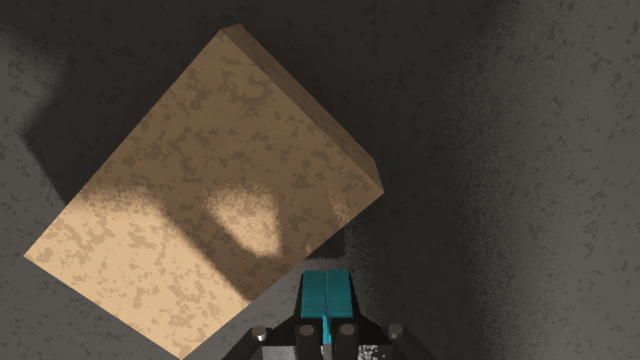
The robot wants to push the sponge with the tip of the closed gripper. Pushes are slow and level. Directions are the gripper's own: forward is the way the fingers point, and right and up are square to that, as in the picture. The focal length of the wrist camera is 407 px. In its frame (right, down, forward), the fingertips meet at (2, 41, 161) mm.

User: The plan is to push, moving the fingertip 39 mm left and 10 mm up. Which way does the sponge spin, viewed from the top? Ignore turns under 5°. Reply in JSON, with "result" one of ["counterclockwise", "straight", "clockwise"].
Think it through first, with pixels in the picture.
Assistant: The push goes from (326, 283) to (223, 264).
In the picture, it goes mostly left.
The center of mass is at (208, 204). Projected to the push's height, it's at (211, 199).
The push's line passes below the center of mass.
Pushing left, below the center of mass, turns it clockwise.
Answer: {"result": "clockwise"}
